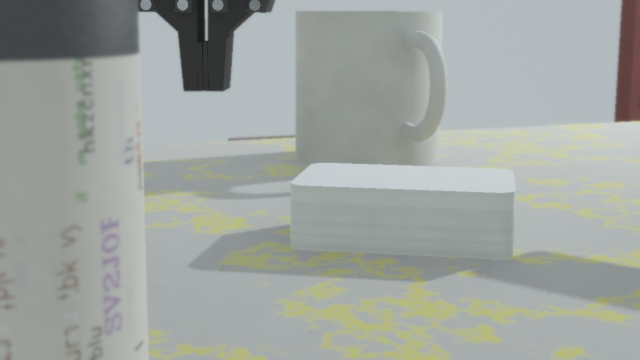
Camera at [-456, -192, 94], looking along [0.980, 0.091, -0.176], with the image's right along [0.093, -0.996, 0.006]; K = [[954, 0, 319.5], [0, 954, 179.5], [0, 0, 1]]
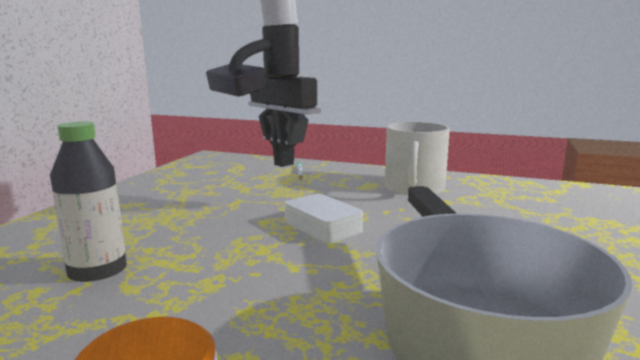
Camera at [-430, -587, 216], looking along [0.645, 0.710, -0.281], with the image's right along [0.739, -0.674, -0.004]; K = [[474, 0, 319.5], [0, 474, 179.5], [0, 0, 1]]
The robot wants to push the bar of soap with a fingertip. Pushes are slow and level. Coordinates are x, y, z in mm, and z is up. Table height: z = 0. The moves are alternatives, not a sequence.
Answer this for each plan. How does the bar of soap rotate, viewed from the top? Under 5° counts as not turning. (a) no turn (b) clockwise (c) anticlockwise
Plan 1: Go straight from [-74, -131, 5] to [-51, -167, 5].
b
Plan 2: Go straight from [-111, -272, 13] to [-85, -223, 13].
a
